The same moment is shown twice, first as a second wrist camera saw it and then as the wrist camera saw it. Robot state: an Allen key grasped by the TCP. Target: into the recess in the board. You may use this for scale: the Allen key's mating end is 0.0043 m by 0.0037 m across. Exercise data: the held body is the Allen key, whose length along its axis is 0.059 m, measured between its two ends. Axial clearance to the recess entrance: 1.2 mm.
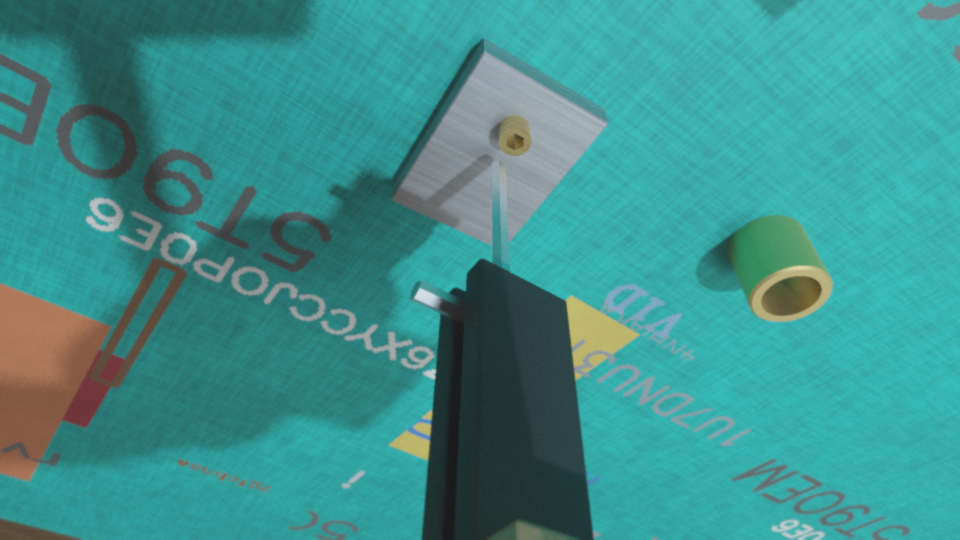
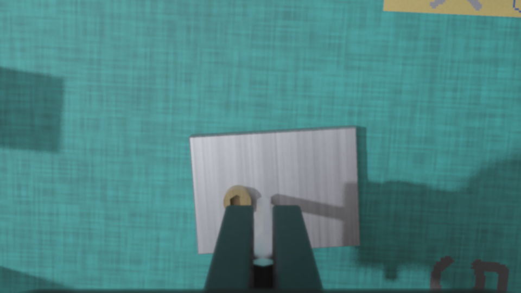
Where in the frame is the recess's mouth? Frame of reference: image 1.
(515,142)
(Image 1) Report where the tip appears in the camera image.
(498,166)
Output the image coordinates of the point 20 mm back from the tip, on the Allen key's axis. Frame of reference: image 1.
(499,214)
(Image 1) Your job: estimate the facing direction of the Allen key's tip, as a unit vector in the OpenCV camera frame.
[0.01, -0.69, 0.73]
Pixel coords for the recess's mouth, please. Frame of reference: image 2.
(237,202)
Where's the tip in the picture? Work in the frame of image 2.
(263,202)
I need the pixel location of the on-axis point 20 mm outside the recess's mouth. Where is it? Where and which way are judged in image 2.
(233,220)
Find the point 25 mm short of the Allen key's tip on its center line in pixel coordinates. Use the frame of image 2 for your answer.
(263,226)
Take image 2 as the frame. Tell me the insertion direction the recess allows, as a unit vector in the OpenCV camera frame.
[0.01, -0.13, 0.99]
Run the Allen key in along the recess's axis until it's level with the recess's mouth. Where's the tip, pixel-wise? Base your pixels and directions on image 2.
(263,201)
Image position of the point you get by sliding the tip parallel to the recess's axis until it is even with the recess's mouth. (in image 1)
(498,164)
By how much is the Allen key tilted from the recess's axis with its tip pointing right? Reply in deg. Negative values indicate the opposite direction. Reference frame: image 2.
0
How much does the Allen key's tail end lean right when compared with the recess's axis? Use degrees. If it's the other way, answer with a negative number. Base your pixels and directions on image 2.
0
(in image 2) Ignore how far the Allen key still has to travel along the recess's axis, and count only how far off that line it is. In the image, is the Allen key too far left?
No
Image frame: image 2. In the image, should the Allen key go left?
Yes
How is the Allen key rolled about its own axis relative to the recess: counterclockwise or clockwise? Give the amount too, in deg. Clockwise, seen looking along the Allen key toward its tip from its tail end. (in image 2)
3° clockwise
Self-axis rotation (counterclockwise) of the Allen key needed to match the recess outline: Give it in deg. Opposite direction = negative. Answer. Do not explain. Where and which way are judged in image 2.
3
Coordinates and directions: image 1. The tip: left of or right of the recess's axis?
left
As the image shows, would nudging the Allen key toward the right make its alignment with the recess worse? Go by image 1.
No
